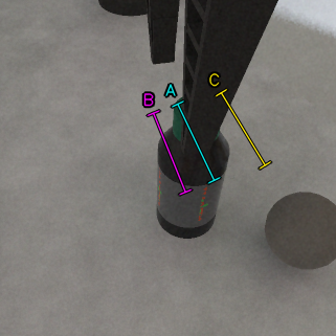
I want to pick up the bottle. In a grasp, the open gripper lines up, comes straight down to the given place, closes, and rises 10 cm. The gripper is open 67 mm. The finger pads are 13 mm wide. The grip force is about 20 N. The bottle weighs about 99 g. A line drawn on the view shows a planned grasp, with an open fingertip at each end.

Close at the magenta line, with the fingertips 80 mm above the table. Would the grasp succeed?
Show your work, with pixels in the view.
Open fingertips: [153, 113] and [185, 192]
Way in: clear.
The fingers overlap it by 24 mm from their tips.
They meet a corner or a slope.
That's too steep for friction to hold.
Answer: No.
